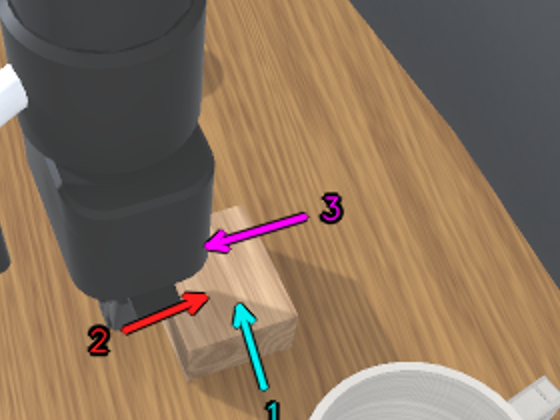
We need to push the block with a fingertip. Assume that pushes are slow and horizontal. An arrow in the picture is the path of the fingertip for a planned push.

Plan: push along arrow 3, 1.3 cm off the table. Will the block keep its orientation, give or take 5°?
No.

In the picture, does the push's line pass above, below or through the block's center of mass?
Above it

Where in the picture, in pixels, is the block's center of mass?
(215, 291)

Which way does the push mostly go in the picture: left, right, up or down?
left

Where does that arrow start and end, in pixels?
From (304, 217) to (209, 245)
